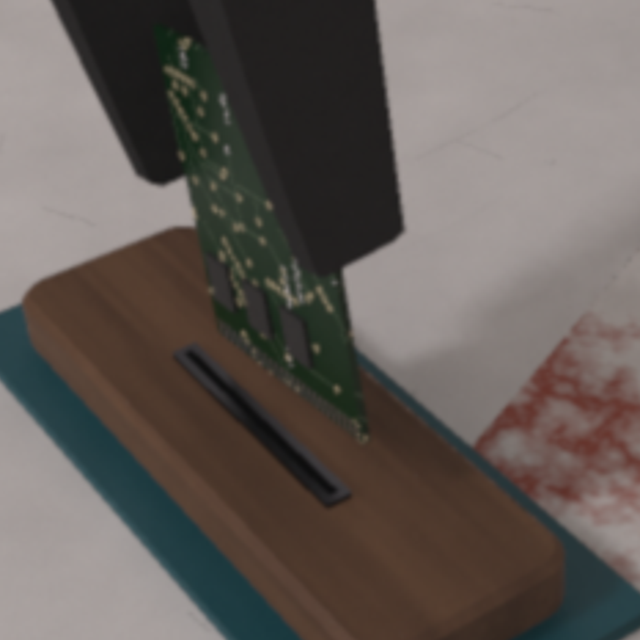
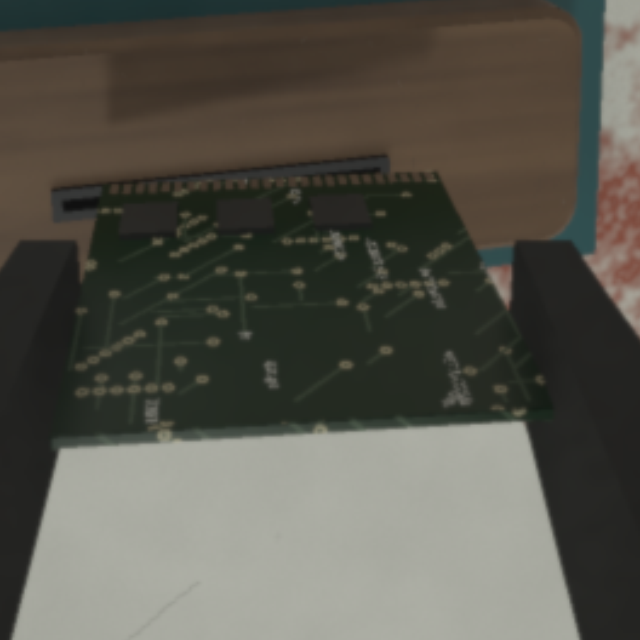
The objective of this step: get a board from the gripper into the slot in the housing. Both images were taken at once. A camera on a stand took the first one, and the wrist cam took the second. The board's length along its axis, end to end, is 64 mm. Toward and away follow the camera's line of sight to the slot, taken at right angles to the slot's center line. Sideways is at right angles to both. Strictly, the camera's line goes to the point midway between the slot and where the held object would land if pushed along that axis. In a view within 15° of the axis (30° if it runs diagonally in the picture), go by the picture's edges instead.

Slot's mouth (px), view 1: (257, 418)
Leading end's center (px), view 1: (290, 384)
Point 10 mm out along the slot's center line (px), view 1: (251, 377)
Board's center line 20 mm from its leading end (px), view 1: (272, 292)
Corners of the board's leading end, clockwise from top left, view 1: (220, 334), (227, 331), (368, 440), (361, 443)
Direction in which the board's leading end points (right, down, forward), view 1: [0.11, 0.82, 0.56]
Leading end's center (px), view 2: (271, 181)
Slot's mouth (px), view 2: (225, 189)
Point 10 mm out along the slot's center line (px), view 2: (235, 214)
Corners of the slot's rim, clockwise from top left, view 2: (63, 200), (379, 167), (379, 178), (63, 212)
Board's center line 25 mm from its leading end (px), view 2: (282, 254)
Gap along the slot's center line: 9.8 mm
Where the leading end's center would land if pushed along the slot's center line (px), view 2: (260, 158)
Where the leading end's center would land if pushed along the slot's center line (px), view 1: (295, 424)
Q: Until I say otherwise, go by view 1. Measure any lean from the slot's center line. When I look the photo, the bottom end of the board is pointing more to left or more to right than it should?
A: right
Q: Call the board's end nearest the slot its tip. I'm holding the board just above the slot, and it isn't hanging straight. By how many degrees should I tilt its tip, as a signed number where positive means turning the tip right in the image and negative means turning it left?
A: -3.4°
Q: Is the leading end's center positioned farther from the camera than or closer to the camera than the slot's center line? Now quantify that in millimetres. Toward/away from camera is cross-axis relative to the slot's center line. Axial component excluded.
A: 3.2 mm closer
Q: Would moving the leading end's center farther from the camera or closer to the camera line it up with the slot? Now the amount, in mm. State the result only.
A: 3.2 mm farther
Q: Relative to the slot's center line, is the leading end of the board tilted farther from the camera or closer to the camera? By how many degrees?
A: 6.6° closer
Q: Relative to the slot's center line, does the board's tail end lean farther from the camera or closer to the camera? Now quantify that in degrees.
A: 6.6° farther
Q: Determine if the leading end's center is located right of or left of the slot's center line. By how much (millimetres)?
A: 7.1 mm right
